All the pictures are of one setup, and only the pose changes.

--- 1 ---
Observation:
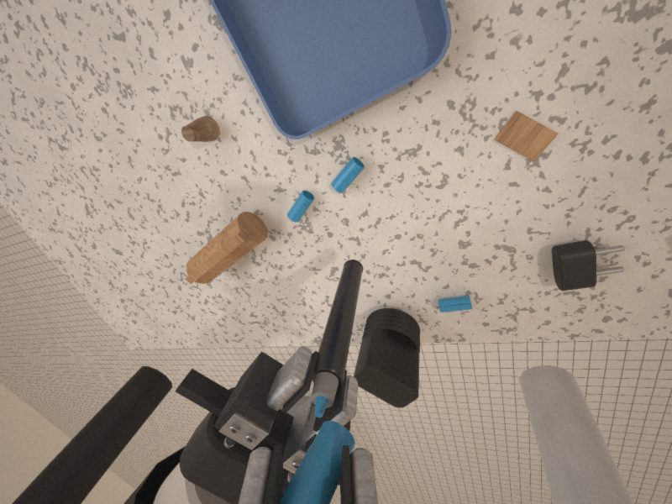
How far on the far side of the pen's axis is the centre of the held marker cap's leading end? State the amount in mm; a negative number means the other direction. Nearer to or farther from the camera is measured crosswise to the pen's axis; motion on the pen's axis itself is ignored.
-1.4

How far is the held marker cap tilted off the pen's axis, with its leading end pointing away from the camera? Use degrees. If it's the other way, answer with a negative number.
-3.4
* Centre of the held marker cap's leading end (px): (338,433)
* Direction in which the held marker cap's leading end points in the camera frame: [0.46, -0.42, 0.78]
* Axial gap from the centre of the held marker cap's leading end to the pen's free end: 5.6 mm

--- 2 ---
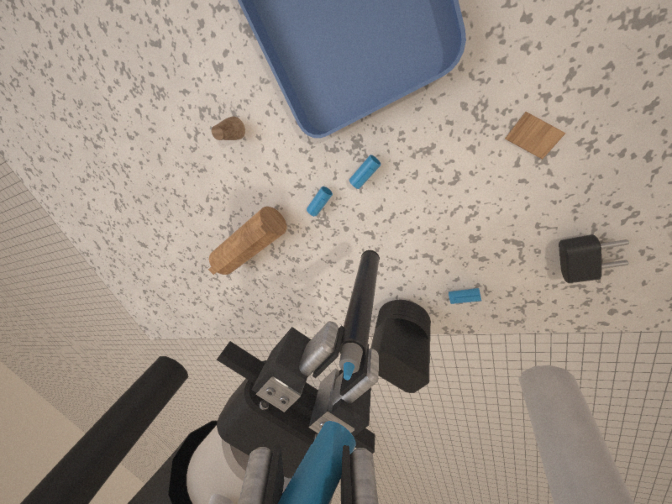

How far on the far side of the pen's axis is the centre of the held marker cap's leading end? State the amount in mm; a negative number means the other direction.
-0.7

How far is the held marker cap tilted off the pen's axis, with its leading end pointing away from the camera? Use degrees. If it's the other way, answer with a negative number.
-2.8
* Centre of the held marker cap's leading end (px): (339,434)
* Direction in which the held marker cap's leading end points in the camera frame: [0.48, -0.41, 0.77]
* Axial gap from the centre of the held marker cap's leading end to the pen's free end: 24.4 mm

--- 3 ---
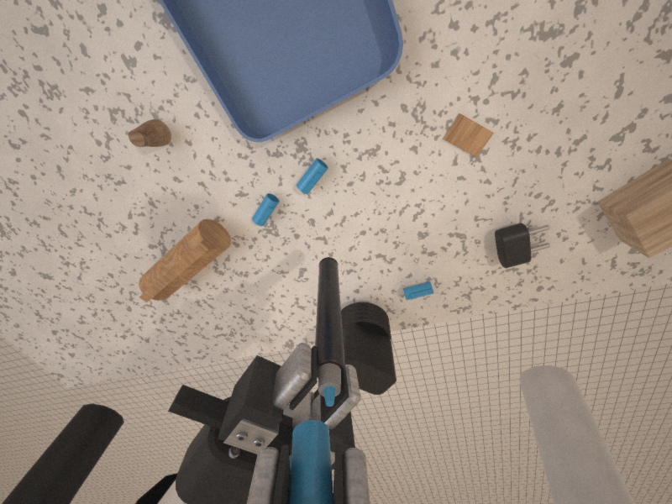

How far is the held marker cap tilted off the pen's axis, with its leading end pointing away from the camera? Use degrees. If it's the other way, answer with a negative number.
0.0
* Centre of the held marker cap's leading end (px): (311,430)
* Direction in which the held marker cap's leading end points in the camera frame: [-0.09, -0.45, 0.89]
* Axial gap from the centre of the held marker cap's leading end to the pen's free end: 10.3 mm

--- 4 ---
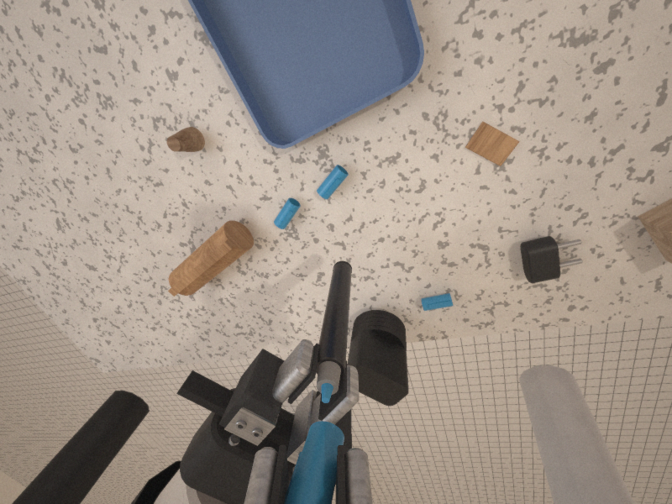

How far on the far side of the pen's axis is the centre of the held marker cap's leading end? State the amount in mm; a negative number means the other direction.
1.3

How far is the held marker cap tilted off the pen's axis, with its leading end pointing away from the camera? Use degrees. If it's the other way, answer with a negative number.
2.3
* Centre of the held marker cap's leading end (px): (326,433)
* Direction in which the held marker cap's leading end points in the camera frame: [0.22, -0.36, 0.91]
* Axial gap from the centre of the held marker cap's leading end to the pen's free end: 12.1 mm

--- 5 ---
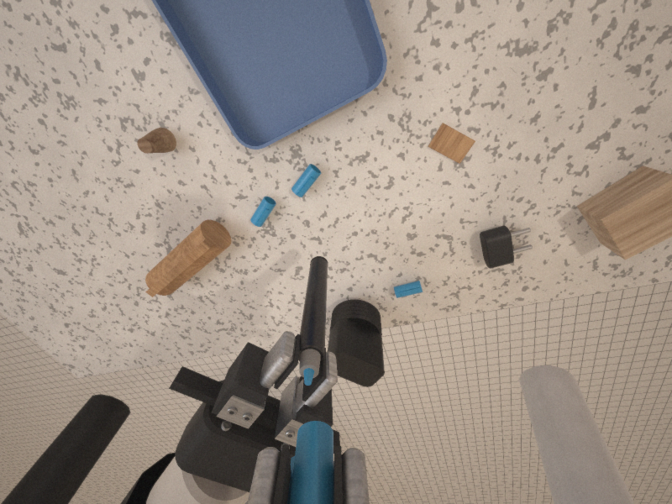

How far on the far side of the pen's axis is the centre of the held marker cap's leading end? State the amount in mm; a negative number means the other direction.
-6.3

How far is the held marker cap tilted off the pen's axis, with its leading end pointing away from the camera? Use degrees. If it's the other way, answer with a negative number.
5.3
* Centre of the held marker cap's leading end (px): (315,433)
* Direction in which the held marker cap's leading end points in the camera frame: [-0.02, -0.36, 0.93]
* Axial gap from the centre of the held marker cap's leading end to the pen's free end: 25.7 mm

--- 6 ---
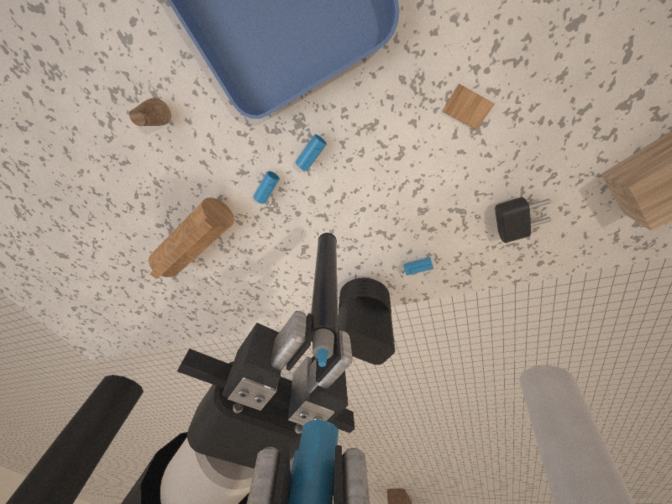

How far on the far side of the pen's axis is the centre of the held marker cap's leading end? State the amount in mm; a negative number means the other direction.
4.0

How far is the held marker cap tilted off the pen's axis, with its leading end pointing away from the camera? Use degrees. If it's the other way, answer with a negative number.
0.2
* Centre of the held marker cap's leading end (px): (320,429)
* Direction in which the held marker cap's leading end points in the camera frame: [0.10, -0.50, 0.86]
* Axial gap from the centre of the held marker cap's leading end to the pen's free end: 24.5 mm

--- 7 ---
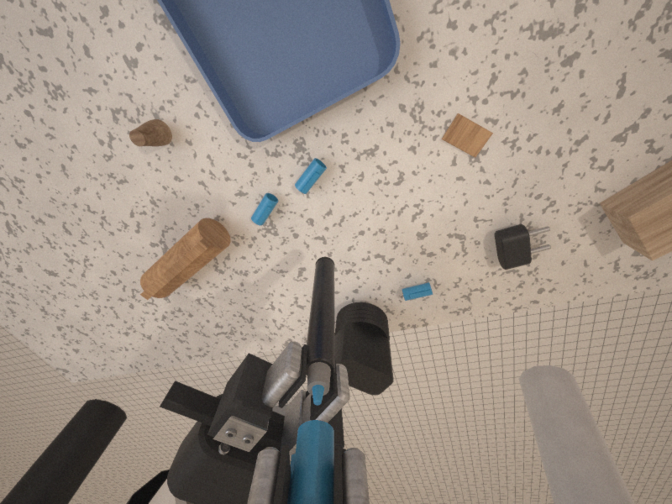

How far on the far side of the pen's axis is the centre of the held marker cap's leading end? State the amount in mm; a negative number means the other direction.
0.0

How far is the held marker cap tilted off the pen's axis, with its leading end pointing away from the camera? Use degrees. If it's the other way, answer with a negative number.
0.0
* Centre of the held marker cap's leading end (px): (315,430)
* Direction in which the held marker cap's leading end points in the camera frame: [-0.01, -0.44, 0.90]
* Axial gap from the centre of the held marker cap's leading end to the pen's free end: 11.0 mm

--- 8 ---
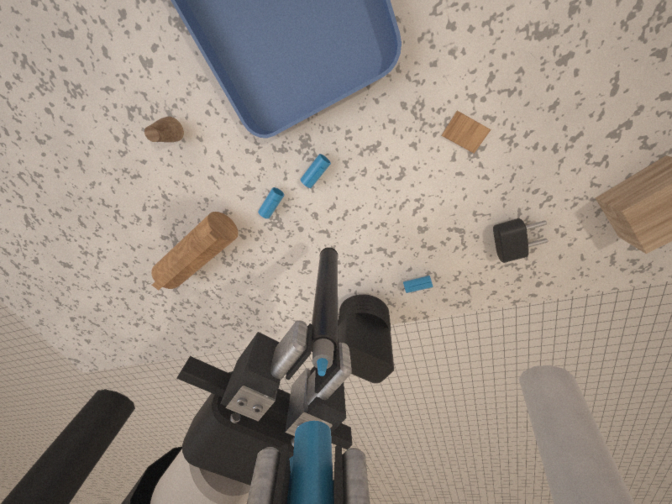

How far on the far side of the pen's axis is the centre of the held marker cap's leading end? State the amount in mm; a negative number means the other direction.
2.8

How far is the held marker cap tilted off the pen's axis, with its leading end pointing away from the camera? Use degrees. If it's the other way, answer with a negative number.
4.0
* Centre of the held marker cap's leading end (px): (313,432)
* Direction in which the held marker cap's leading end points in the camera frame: [-0.06, -0.38, 0.92]
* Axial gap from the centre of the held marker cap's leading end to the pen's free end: 23.4 mm
